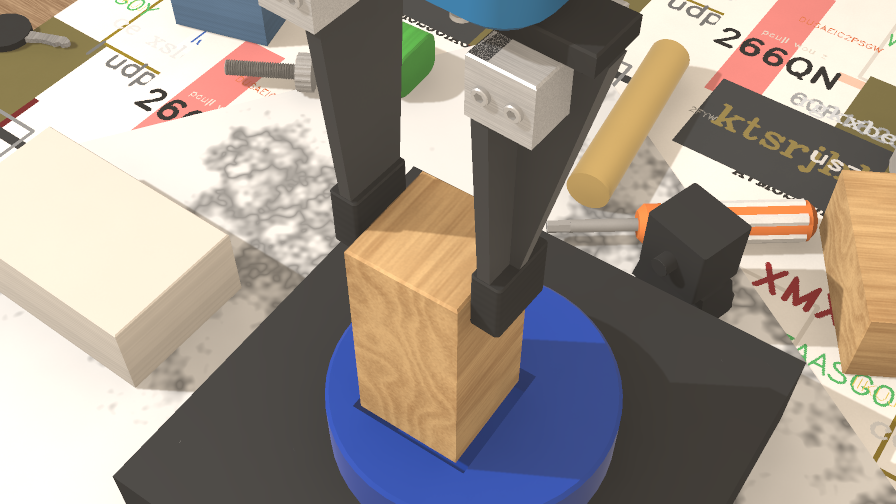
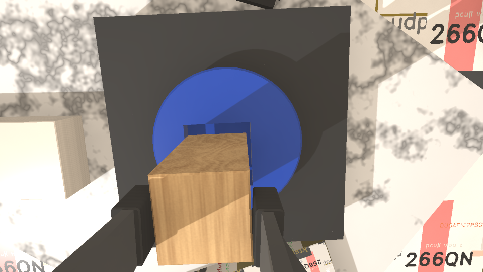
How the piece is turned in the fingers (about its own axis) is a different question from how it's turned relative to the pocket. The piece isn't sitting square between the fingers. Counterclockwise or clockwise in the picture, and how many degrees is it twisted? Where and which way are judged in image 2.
Counterclockwise, 3°
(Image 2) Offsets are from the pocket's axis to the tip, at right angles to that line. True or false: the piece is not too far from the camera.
False
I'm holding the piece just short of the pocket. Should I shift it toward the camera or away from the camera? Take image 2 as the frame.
I should shift it toward the camera.
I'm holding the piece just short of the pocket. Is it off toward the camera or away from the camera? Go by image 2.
It's off away from the camera.
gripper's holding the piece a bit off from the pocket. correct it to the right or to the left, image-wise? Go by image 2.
to the left
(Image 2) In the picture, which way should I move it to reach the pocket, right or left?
left
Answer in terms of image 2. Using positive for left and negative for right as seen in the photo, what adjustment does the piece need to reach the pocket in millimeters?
+1.1 mm
